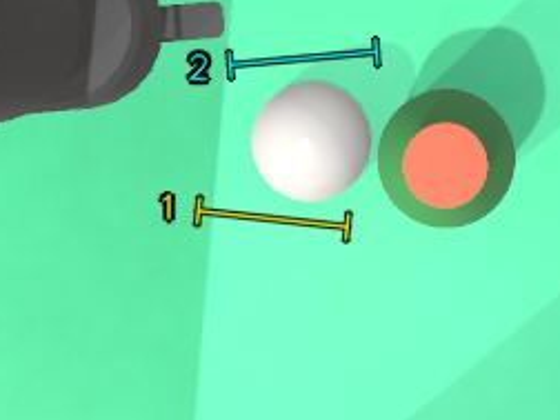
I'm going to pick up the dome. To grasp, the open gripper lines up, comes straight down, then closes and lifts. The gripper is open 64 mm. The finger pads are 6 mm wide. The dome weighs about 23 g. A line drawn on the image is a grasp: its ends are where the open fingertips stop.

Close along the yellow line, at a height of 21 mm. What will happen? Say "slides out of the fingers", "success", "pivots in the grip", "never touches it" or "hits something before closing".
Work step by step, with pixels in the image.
Open fingertips: [198, 210] and [347, 226]
Way in: clear.
Between the pads: nothing. They close 15 mm to the side of it.
Answer: never touches it
